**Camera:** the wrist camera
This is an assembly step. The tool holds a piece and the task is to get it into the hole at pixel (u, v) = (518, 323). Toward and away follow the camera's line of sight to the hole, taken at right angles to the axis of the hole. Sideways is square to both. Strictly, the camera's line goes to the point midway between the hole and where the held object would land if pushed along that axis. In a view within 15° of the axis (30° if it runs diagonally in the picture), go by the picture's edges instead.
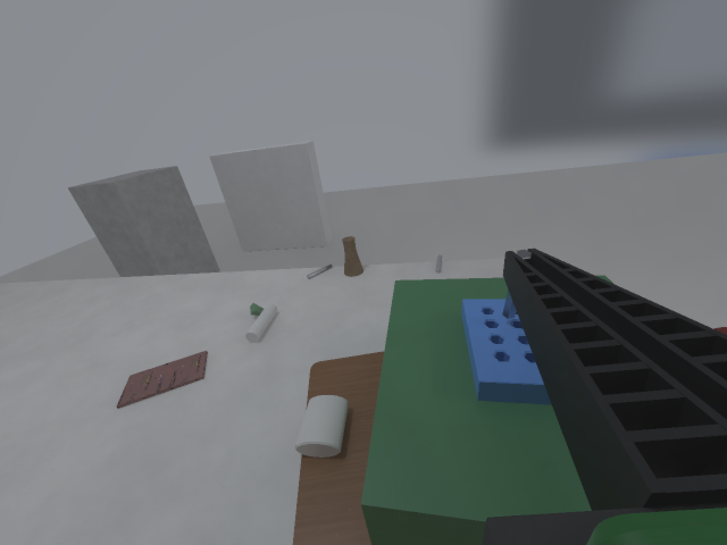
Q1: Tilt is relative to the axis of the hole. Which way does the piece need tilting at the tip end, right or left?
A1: Right
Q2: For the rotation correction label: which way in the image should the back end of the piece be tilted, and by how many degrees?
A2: Left, 4°
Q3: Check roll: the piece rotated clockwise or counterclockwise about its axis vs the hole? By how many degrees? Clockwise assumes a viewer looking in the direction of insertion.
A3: Can't tell exactly from this view: somewhere between 20° clockwise and 15° counterclockwise. A closer look or another angle would help.
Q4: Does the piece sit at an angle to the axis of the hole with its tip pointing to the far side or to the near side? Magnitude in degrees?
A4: far side, 16°
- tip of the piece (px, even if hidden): (508, 314)
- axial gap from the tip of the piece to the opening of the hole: 7 mm
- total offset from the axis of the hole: 6 mm
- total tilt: 16°
